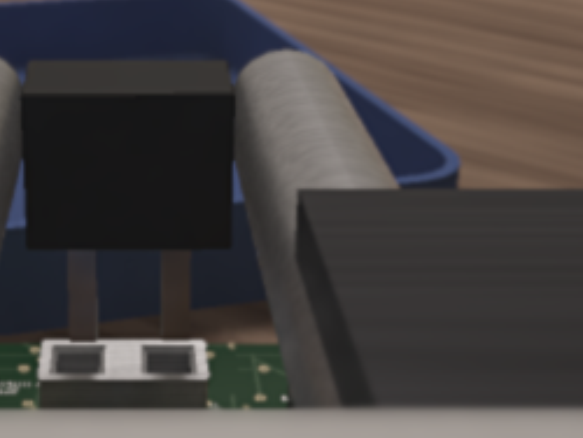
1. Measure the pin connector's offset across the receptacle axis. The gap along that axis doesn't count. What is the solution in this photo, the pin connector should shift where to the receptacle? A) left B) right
A

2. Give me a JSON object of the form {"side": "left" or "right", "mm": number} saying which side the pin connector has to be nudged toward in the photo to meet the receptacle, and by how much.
{"side": "left", "mm": 0.8}
